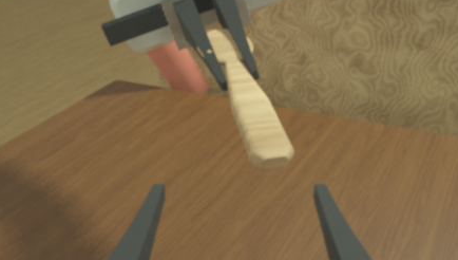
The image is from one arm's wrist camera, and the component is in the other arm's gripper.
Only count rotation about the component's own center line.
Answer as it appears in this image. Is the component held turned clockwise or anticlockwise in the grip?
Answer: Clockwise
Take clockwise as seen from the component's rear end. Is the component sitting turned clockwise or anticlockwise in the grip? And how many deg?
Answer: 13.6° anticlockwise
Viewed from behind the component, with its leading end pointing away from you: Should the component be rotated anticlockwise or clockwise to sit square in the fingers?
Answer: Clockwise
